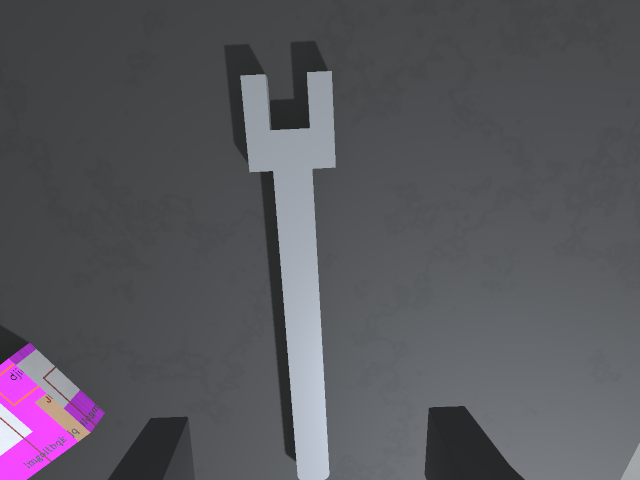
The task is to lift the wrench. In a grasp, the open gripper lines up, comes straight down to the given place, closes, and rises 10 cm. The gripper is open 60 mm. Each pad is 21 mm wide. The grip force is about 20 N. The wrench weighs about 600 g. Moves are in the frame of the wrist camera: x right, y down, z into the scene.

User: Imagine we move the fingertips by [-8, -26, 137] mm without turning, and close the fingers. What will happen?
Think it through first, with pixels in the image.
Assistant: Open fingertips: [252, 286] and [352, 283]
Their height above the table: 5 mm
Way in: clear.
The fingers overlap it by 7 mm from their tips.
Width at the pads: 21 mm
Once gripped, the pads press on it head-on.
Weight: about 600 g
Center of mass: [300, 281], 3 mm horizontally from the middle of where it's gripped
The pads can hold that.
Answer: It's held firmly, and lifts cleanly.
